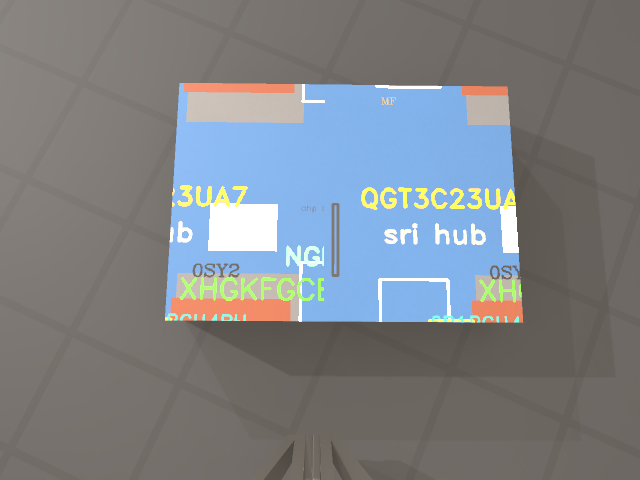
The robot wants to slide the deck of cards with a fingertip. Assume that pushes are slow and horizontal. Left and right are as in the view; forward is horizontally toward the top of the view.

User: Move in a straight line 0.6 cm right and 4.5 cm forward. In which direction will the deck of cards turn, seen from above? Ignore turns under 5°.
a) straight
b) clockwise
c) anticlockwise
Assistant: a

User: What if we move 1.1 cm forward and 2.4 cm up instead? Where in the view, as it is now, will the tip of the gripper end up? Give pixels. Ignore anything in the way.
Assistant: (313, 412)

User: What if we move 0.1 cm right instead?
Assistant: (317, 443)

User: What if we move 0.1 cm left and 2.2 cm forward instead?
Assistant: (310, 349)
